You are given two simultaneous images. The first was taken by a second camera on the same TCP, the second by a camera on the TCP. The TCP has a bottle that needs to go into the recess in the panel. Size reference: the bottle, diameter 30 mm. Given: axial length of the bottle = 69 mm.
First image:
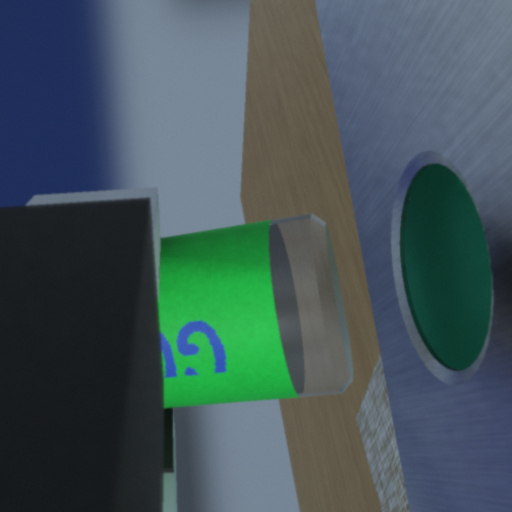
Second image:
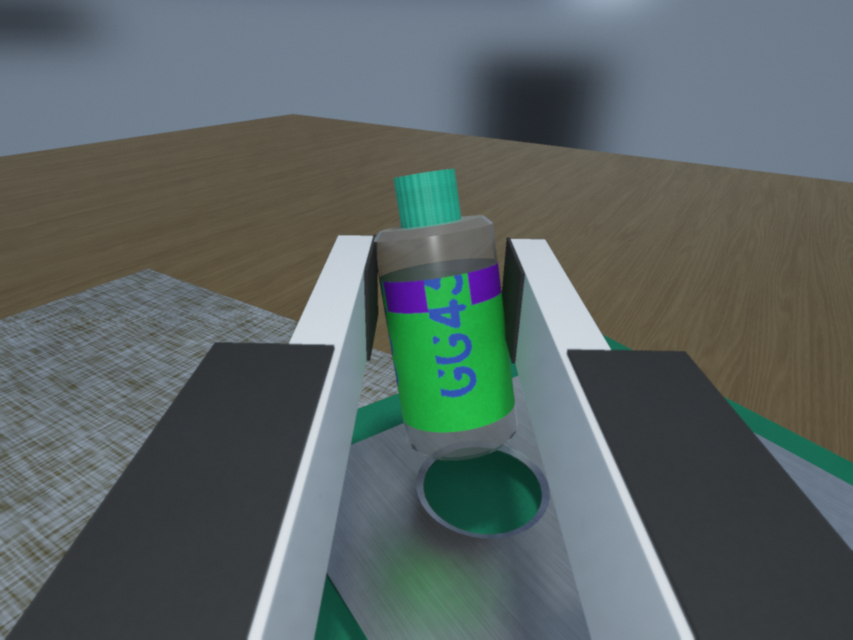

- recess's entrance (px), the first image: [432, 265]
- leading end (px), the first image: [339, 299]
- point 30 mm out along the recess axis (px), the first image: [244, 278]
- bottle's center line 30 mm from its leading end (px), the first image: [169, 320]
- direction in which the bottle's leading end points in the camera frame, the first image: [0.94, -0.17, -0.30]
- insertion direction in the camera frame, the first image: [1.00, -0.07, -0.02]
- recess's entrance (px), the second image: [482, 484]
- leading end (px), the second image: [462, 436]
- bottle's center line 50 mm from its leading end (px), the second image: [435, 253]
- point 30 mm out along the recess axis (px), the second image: [490, 395]
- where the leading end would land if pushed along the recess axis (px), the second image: [460, 476]
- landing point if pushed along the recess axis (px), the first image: [423, 294]
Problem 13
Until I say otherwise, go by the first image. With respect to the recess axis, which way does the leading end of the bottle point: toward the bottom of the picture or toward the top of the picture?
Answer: up
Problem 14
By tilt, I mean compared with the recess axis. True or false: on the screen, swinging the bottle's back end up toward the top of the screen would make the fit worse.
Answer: False
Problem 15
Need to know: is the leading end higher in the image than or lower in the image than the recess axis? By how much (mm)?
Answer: lower, 4 mm
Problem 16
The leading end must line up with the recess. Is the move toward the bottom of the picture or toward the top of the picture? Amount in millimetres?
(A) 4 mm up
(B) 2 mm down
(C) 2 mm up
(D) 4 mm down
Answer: A
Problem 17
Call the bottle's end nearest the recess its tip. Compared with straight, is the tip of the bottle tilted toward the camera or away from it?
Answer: The tip is tilted 17° toward the camera.
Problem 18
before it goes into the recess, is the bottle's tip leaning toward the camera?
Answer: yes
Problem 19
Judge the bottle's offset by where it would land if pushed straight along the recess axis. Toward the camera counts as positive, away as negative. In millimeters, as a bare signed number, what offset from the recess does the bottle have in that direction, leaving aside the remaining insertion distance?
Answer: -5
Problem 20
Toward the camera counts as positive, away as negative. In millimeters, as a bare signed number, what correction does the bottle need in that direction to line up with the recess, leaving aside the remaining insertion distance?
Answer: 5
